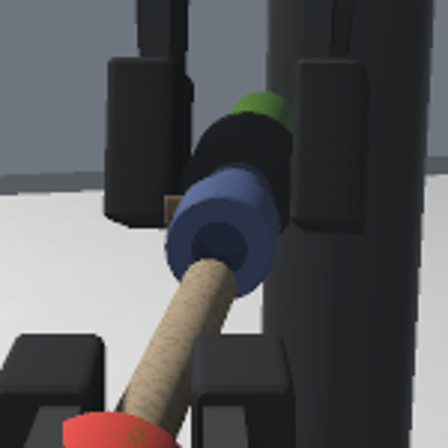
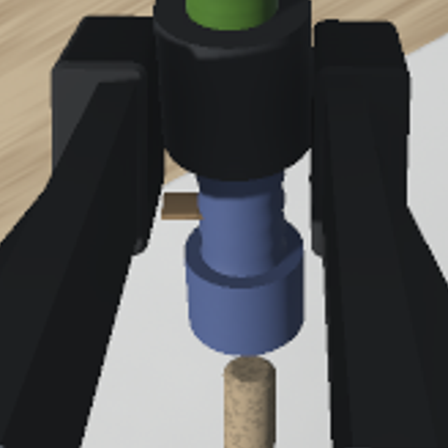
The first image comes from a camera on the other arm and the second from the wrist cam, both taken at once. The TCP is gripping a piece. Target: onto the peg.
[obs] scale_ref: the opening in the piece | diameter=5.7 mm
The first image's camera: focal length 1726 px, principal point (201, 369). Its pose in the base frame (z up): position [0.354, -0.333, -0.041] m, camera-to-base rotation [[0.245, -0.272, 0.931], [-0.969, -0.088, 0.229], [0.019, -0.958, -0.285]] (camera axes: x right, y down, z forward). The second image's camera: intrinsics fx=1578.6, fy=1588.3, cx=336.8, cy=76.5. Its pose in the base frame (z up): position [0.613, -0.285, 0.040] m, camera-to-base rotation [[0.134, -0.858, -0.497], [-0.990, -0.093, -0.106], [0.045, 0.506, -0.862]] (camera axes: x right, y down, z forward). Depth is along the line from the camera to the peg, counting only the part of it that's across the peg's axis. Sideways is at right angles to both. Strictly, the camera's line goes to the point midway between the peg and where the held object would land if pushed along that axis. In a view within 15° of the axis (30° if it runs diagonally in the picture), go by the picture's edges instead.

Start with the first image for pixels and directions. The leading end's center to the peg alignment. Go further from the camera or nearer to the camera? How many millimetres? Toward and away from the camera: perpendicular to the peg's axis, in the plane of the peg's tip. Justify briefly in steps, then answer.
The first image: leading end at (219, 249), peg at (210, 283)
The second image: leading end at (247, 317), peg at (249, 368)
Let g be the gap along the axis, d the offset away from the first image's camera, and s the offset to the right in the first image
s ≈ -0.7 mm
In the first image it looks 3.4 mm out along the axis: 0.33 g - 0.94 d - 0.01 s = 3.4
In the second image it looks 4.8 mm out along the axis: 0.71 g + 0.65 d + 0.28 s = 4.8
Solving: g = 7.8 mm, d = -0.9 mm
Answer: further, 0.9 mm
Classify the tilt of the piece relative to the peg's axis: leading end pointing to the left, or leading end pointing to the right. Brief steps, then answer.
Leading end at (219, 249)
50 mm back along its center line: (257, 137)
If it were straight, that would be at (272, 138)
The difference has a component of 13.4 px to the left
At about 7.9 px/mm, that's 13.4 / 7.9 = 1.7 mm
Its back end leans asin(1.7 / 50) = 2° that way, so its leading end points to the right
Answer: right
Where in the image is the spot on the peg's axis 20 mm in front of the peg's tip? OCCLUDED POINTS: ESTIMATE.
(236, 227)
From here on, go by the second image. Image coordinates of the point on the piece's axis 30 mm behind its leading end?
(234, 53)
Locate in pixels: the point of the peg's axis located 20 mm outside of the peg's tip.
(250, 209)
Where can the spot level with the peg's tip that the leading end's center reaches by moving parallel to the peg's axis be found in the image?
(247, 376)
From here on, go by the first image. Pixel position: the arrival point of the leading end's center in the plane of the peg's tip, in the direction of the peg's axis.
(208, 272)
